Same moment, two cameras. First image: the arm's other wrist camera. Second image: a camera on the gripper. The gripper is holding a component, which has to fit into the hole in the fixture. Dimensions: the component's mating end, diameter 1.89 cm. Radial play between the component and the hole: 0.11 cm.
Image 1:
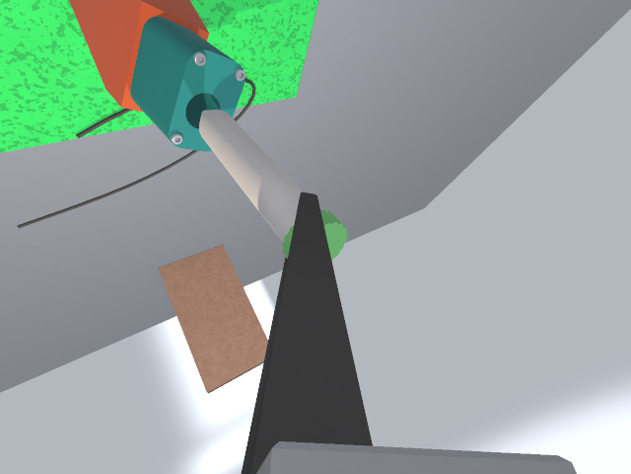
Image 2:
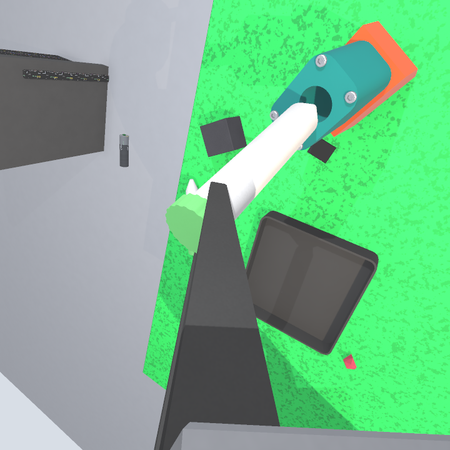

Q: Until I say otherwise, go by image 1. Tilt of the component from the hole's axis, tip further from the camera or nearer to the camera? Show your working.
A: If it were straight, the component would be seen about 37° from end-on
It's seen about 29° from end-on
Its rear end leans 37 - 29 = 8° nearer to the camera, so its tip points further from the camera
Answer: further
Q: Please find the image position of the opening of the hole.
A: (203, 111)
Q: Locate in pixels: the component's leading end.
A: (205, 114)
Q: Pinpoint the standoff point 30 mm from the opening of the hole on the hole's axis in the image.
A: (231, 136)
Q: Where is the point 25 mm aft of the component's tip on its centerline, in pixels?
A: (222, 133)
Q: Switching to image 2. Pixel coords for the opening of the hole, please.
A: (315, 104)
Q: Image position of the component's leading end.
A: (312, 108)
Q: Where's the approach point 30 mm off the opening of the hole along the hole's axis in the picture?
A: (288, 119)
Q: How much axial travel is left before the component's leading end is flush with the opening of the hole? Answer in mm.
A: 4.1 mm
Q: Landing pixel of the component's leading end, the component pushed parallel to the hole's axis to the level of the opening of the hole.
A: (315, 106)
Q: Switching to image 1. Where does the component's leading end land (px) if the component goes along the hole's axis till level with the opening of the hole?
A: (202, 111)
